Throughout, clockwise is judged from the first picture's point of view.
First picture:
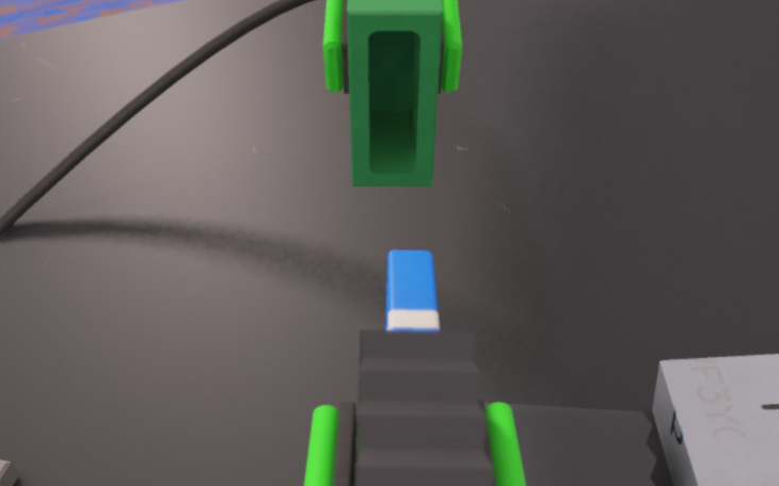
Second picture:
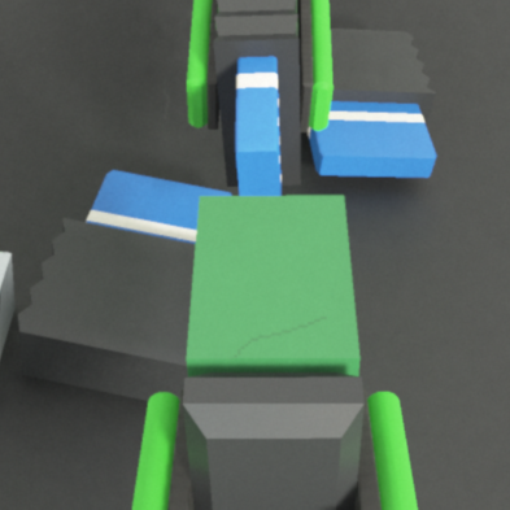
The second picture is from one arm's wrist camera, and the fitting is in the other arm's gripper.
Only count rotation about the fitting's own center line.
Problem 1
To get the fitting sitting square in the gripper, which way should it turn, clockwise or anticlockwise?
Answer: anticlockwise
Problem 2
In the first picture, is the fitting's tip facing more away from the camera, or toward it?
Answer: away
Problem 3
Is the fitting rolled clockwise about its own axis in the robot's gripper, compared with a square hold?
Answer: yes
